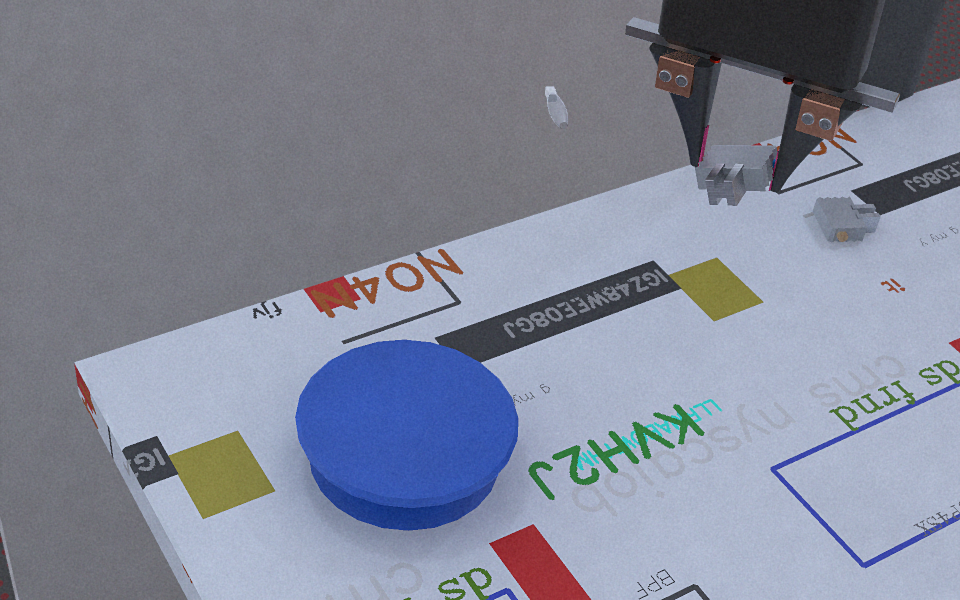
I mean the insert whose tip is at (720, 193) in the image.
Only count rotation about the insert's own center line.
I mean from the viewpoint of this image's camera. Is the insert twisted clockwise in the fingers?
No

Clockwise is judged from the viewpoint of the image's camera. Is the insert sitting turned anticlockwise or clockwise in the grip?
Anticlockwise

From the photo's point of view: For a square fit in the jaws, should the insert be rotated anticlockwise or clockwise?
Clockwise

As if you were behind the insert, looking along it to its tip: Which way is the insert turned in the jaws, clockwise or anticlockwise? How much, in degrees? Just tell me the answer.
18.6° clockwise
